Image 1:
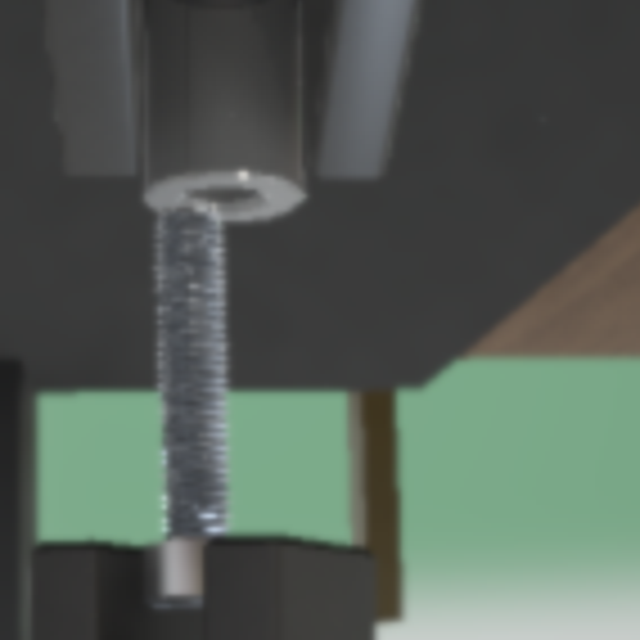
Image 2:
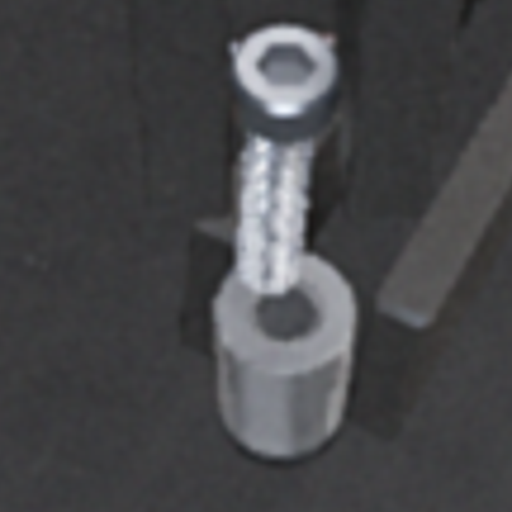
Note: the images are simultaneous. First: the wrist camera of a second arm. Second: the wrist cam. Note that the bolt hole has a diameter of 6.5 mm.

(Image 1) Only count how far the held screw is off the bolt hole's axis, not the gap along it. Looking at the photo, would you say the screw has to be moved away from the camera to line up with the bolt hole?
Yes

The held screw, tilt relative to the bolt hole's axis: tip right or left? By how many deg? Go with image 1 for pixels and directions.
Left, 1°

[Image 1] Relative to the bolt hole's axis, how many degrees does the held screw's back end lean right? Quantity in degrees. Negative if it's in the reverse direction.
1

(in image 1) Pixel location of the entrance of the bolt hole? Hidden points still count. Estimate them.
[223, 200]

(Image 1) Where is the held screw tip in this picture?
[188, 216]

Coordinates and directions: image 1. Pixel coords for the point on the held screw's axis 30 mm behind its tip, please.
[198, 561]

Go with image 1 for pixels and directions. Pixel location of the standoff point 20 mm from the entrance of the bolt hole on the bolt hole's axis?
[225, 423]

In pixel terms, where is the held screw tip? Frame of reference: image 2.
[267, 271]

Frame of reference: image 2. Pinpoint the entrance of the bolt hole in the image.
[285, 309]

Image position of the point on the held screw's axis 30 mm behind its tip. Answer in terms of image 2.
[283, 91]

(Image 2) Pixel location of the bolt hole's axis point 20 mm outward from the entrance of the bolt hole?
[289, 204]

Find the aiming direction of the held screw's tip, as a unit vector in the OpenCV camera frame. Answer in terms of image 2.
[-0.04, 0.45, 0.89]

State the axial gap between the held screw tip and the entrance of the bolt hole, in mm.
2 mm

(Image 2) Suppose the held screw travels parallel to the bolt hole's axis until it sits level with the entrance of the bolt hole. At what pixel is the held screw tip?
[267, 281]

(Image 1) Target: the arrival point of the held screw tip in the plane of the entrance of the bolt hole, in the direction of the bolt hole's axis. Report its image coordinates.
[188, 193]

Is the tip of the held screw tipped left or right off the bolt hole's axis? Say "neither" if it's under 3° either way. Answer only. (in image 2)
neither

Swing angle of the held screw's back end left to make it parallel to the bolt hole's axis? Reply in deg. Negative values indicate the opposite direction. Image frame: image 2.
2
